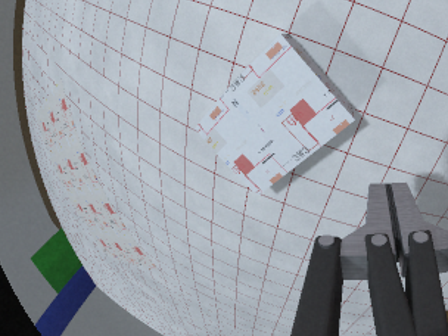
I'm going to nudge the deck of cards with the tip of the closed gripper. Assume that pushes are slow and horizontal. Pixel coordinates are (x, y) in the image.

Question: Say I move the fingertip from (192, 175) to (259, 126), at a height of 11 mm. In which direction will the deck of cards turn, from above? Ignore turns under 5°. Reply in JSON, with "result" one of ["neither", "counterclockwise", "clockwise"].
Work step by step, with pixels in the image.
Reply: In the image, it goes mostly right.
The center of mass is at (269, 120).
The push's line passes through the center of mass.
Pushing right, through the center of mass, slides it with almost no turn.
Answer: {"result": "neither"}
